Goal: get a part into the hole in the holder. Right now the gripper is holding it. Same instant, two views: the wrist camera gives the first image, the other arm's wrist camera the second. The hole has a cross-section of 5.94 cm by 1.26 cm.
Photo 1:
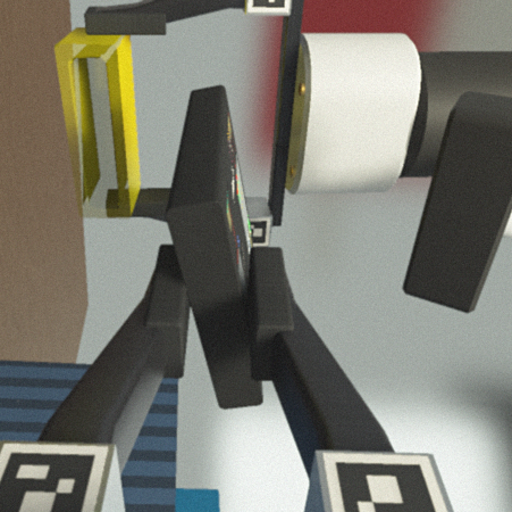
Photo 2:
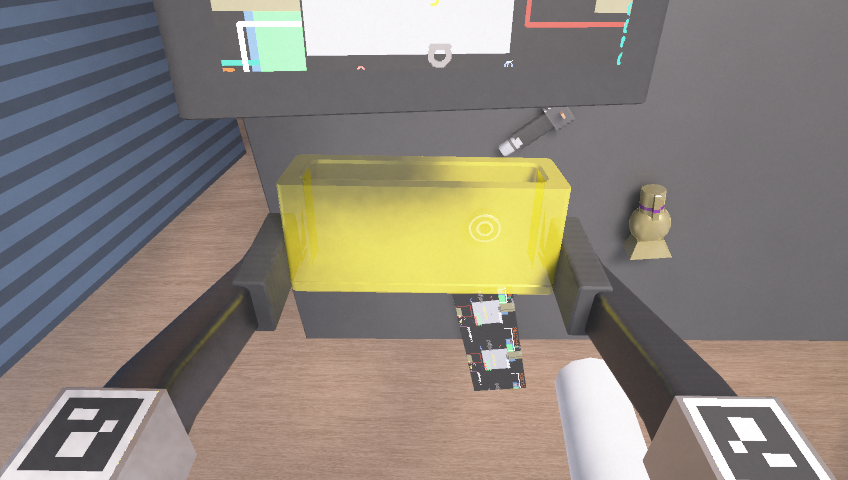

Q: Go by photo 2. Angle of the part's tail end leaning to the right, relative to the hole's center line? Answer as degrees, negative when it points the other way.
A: 0
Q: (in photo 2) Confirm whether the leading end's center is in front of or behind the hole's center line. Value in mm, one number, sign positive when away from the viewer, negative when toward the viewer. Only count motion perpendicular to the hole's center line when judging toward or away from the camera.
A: -49
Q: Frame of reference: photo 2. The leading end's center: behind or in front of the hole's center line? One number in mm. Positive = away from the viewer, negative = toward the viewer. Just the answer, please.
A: -49
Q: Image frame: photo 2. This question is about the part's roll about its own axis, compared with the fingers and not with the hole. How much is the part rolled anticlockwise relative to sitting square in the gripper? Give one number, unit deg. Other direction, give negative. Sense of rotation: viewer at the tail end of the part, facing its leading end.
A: 12
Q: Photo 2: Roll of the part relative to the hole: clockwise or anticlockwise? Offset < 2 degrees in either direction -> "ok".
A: anticlockwise
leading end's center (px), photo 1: [223, 172]
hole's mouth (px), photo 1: [96, 139]
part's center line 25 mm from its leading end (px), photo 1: [223, 207]
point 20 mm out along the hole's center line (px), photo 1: [84, 160]
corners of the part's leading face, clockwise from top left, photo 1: [188, 90], [224, 83], [253, 241], [223, 246]
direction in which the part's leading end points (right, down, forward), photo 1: [0.02, -0.57, 0.82]
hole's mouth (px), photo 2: [423, 170]
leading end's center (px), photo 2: [426, 101]
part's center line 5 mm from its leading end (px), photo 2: [427, 61]
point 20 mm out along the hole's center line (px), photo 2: [425, 88]
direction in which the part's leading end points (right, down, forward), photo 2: [-0.01, 0.88, 0.48]
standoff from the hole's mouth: 28 mm
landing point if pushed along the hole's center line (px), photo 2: [423, 278]
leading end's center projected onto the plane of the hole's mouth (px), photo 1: [224, 142]
